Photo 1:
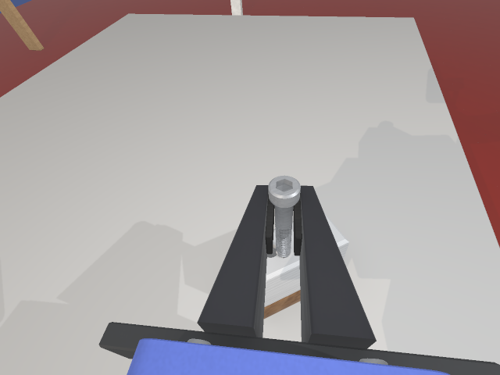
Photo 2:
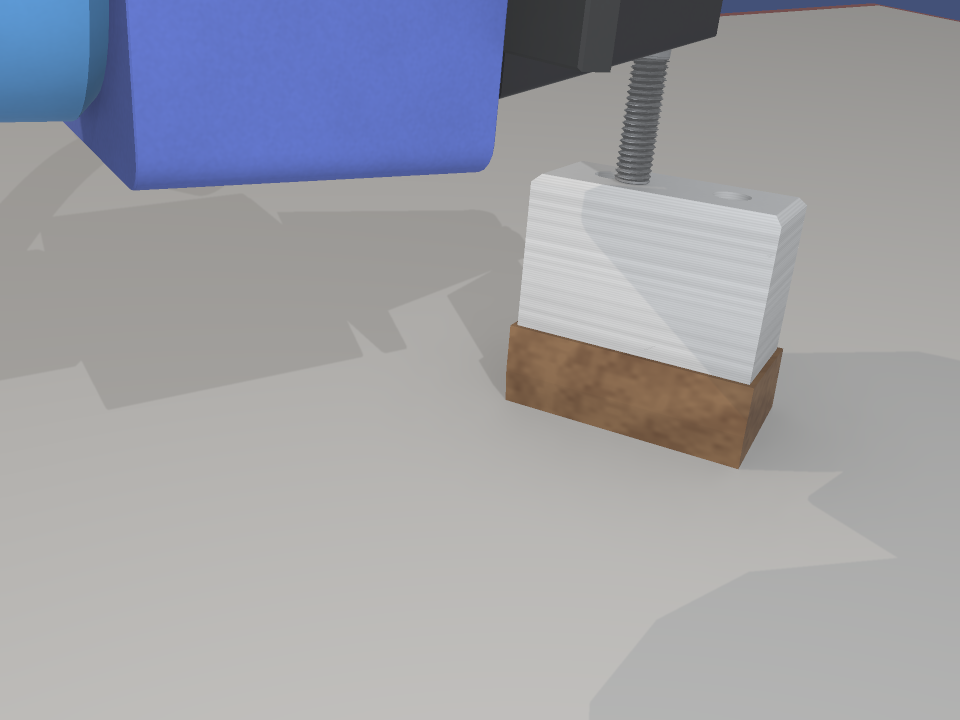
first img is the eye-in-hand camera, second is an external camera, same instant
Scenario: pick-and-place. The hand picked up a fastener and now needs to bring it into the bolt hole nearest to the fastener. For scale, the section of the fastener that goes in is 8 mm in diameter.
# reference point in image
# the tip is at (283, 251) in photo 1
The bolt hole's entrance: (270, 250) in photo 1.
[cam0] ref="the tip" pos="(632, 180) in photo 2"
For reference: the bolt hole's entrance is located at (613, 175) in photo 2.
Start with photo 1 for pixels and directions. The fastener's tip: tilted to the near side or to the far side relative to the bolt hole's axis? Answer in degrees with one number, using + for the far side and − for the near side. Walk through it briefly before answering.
If it were straight, the fastener would be seen about 29° from end-on
It's seen about 29° from end-on
Its tail end leans 29 - 29 = 0°
Final answer: 0
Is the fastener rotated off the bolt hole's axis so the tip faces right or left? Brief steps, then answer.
Tip at (283, 251)
50 mm back along its center line: (284, 186)
If it were straight, that would be at (280, 186)
The difference has a component of 3.7 px right
At about 2.62 px/mm, that's 3.7 / 2.62 = 1.4 mm
Its tail end leans asin(1.4 / 50) = 2° that way, so its tip points left
Final answer: Left
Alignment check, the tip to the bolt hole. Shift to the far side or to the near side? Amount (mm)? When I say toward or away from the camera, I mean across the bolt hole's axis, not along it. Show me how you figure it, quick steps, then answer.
Photo 1: tip at (283, 251), bolt hole at (270, 250)
Photo 2: tip at (632, 180), bolt hole at (613, 175)
Let g be the gap along the axis, d the offset away from photo 1's camera, and s the offset to the right in photo 1
s ≈ 6.7 mm
In photo 1 it looks -1.1 mm out along the axis: 0.49 g + 0.87 d - 0.04 s = -1.1
In photo 2 it looks -0.7 mm out along the axis: 0.98 g + 0.14 d - 0.13 s = -0.7
Solving: g = 0.3 mm, d = -1.1 mm
Final answer: Far side, 1.1 mm
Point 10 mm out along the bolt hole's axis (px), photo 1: (269, 240)
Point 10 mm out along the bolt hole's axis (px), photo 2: (619, 130)
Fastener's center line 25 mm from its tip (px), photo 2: (650, 62)
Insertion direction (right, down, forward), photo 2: [-0.07, 0.92, 0.38]
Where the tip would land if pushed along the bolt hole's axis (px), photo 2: (631, 181)
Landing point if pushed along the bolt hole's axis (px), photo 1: (283, 251)
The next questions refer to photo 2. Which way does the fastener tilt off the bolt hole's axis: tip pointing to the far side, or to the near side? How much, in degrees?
Far side, 1°
